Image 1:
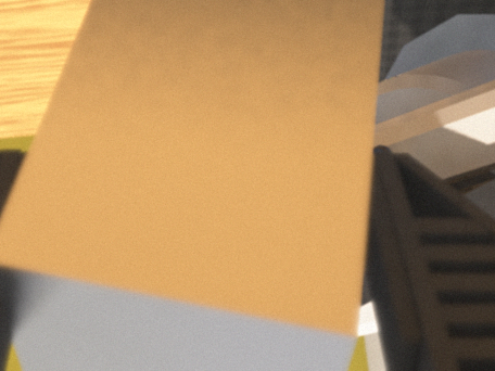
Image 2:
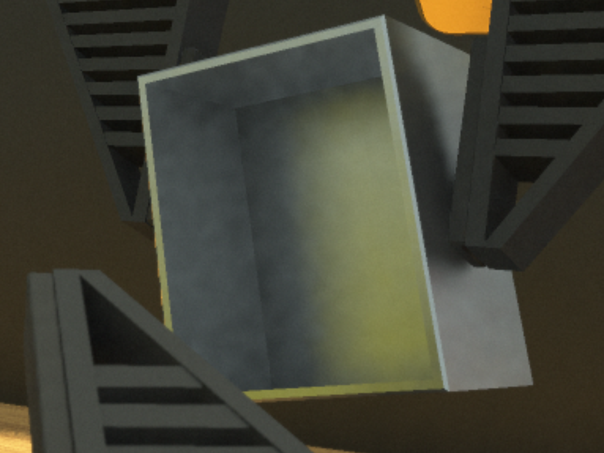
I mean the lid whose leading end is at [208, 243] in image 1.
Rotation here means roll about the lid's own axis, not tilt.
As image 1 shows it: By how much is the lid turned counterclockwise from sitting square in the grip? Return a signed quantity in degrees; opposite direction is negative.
-11

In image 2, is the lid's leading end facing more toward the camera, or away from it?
toward

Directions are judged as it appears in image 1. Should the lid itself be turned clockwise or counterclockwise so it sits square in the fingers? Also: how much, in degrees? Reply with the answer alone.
11 degrees counterclockwise
